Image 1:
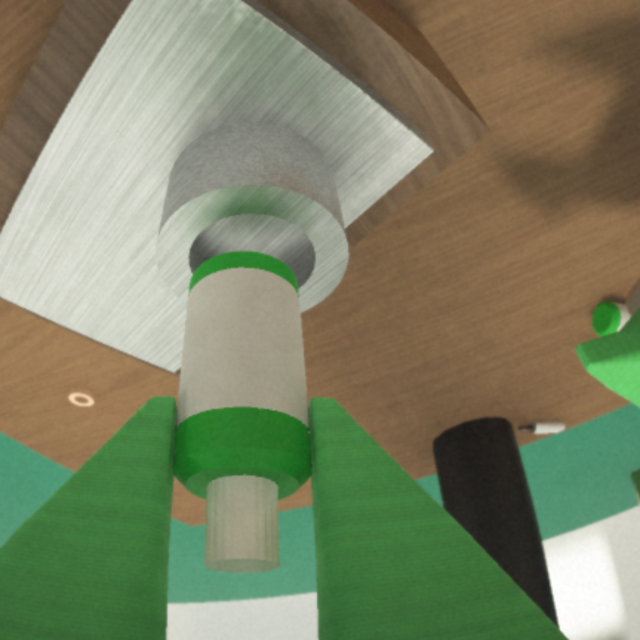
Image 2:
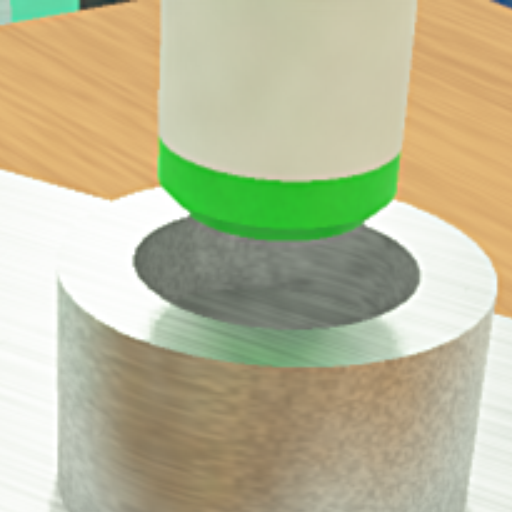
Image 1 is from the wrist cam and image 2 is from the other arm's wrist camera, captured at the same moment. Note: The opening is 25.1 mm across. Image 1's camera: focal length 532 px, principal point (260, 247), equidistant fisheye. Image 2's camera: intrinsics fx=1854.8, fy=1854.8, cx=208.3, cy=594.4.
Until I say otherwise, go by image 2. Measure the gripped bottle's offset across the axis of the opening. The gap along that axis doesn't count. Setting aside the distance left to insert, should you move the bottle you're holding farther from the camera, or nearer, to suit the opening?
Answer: Nearer
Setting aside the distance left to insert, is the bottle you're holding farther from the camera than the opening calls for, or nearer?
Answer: Farther
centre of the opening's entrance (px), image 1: (252, 262)
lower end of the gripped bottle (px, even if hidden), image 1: (243, 281)
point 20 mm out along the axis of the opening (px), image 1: (252, 345)
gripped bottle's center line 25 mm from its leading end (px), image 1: (242, 396)
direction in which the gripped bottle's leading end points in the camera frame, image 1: [-0.01, -0.69, 0.72]
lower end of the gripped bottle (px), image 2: (275, 201)
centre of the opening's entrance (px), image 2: (276, 264)
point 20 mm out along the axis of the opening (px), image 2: (292, 35)
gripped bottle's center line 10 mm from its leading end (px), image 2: (283, 88)
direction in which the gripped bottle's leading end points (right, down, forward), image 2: [-0.04, 0.82, 0.57]
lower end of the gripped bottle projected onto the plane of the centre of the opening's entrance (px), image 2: (272, 256)
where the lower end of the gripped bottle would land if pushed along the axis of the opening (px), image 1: (244, 263)
